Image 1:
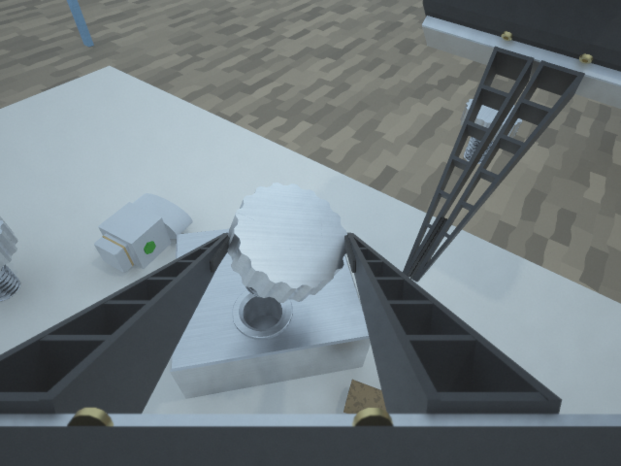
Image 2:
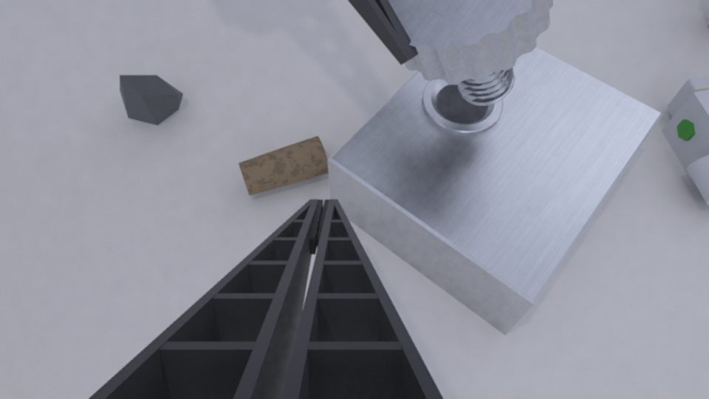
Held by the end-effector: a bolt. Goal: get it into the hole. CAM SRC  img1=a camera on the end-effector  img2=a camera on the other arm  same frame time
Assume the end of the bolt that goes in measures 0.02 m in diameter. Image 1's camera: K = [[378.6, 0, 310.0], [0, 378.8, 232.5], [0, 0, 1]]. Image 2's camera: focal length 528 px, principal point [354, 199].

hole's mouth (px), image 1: [262, 309]
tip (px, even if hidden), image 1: [261, 280]
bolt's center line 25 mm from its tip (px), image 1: [275, 259]
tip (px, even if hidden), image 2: [486, 83]
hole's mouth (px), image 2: [462, 99]
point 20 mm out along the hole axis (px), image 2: [472, 62]
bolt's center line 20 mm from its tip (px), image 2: [476, 48]
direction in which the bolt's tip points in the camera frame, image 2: [0.37, 0.39, 0.84]
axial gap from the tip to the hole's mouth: 16 mm
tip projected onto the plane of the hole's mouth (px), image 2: [477, 111]
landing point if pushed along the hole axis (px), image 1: [263, 296]
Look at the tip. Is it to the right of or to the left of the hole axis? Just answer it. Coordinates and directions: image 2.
right
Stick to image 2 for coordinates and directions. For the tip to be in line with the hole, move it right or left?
left
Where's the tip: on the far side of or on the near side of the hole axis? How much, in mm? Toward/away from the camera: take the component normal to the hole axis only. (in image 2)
4 mm to the near side
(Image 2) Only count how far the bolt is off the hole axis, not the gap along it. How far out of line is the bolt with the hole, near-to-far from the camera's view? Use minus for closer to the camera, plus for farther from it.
-4 mm
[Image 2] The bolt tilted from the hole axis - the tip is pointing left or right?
right
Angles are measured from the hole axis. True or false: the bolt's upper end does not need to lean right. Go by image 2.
false
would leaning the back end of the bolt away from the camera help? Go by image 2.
yes
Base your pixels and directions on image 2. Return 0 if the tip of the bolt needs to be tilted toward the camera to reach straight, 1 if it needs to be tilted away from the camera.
0
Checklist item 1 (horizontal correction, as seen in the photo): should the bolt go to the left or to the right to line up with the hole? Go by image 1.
Left
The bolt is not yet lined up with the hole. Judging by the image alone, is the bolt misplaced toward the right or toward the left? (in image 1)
Toward the right
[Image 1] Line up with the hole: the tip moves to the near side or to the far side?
near side
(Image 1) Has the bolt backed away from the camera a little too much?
Yes
